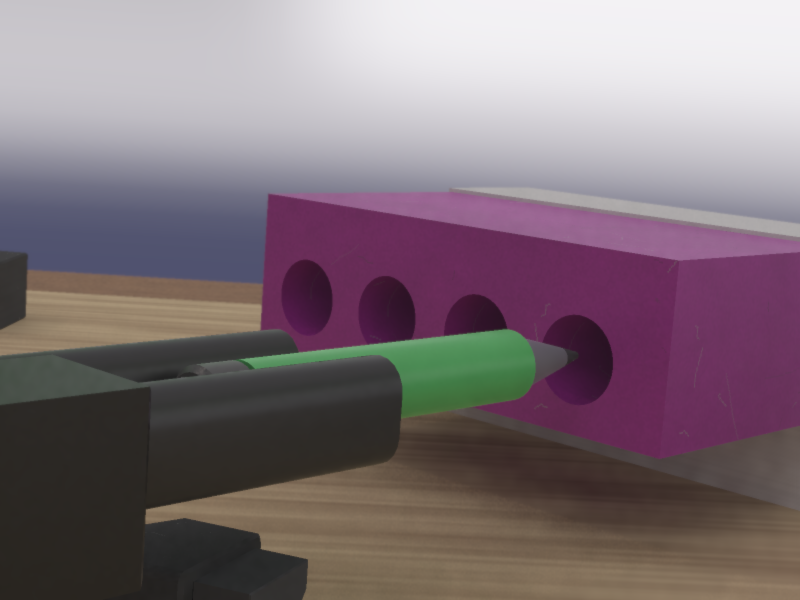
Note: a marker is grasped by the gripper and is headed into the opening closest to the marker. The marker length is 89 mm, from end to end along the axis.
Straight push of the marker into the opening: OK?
Yes. It's lined up and straight, so push it straight in.
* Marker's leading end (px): (575, 355)
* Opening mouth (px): (576, 360)
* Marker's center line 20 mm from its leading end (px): (506, 364)
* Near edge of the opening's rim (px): (612, 354)
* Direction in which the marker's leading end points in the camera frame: [0.70, -0.06, 0.71]
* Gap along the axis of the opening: 0.000 m
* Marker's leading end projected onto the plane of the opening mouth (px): (576, 355)
